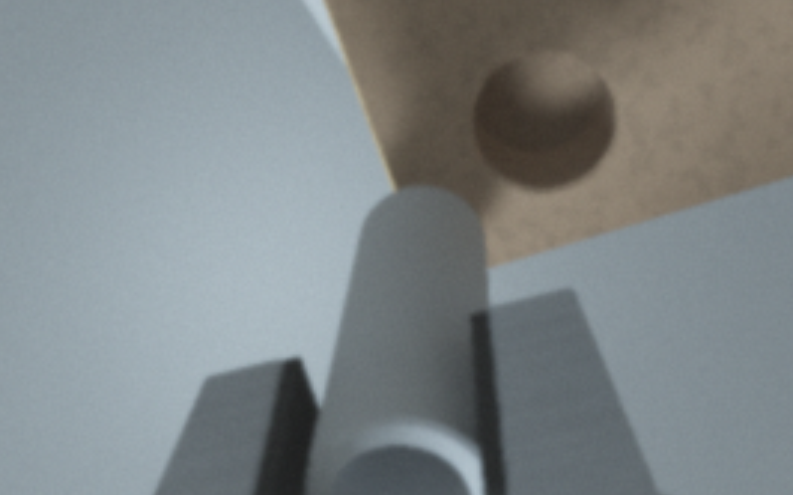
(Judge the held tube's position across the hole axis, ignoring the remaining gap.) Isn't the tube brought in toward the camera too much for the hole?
No
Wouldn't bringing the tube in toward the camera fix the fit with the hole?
Yes
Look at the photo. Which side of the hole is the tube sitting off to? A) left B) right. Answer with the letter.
A
